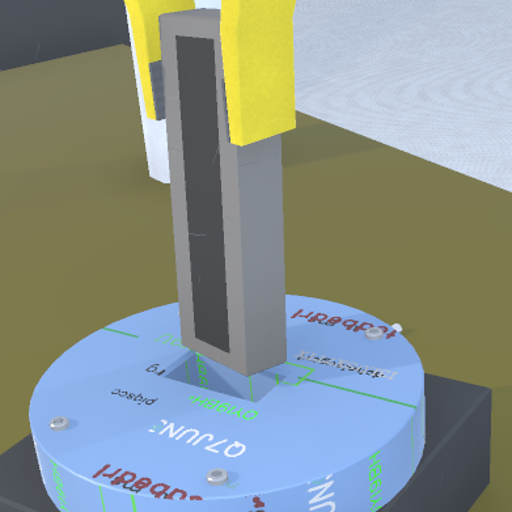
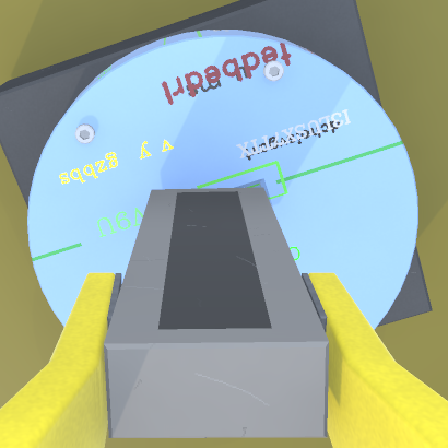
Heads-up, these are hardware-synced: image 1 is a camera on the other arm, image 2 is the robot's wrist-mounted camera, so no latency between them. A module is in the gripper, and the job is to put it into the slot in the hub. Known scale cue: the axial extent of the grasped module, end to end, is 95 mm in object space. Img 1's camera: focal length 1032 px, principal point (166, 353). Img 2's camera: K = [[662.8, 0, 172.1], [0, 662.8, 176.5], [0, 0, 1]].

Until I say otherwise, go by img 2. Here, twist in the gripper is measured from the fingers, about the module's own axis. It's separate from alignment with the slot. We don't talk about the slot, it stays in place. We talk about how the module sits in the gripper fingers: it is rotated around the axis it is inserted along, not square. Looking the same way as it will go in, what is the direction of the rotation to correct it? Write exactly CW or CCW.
CW
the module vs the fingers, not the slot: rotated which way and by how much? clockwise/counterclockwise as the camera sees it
counterclockwise, 2°
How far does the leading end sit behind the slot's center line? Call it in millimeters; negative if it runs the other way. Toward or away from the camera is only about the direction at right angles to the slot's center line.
-5.6
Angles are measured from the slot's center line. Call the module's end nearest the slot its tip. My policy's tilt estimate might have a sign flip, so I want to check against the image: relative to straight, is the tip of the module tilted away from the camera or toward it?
The tip is tilted away from the camera.
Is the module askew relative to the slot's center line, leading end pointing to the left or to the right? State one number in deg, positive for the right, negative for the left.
1
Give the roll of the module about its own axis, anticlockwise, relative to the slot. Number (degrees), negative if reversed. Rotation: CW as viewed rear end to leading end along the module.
-17
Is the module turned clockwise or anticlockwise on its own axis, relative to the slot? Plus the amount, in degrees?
17° clockwise
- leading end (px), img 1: (232, 354)
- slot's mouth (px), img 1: (223, 373)
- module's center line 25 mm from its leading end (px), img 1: (228, 273)
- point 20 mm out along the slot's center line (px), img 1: (216, 311)
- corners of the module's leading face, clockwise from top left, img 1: (184, 346), (220, 333), (284, 362), (247, 376)
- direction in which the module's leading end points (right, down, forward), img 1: [0.07, 0.91, 0.40]
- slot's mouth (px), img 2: (214, 226)
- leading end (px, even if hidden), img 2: (207, 213)
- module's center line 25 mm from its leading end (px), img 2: (209, 240)
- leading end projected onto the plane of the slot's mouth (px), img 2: (207, 209)
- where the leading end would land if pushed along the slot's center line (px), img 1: (234, 364)
